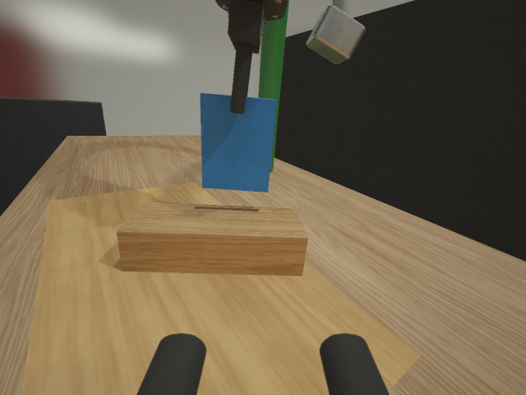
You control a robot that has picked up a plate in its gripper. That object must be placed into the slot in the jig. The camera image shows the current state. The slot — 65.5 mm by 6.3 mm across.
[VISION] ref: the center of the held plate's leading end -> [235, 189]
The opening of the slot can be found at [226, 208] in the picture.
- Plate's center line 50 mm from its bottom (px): [237, 139]
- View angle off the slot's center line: 66.1 degrees
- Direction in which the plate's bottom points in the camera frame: [-0.08, 0.90, 0.43]
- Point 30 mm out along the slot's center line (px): [227, 181]
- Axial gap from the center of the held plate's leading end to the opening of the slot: 22.2 mm
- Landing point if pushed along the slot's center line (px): [234, 209]
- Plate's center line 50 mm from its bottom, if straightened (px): [237, 138]
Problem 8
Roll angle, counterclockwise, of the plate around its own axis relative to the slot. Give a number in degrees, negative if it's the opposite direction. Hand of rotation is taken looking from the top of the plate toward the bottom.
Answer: -2.2
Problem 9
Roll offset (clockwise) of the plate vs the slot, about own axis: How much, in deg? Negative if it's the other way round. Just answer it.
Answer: 2.2
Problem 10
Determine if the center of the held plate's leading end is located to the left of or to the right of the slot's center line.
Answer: Right
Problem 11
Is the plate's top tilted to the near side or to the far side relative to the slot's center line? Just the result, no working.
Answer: Near side
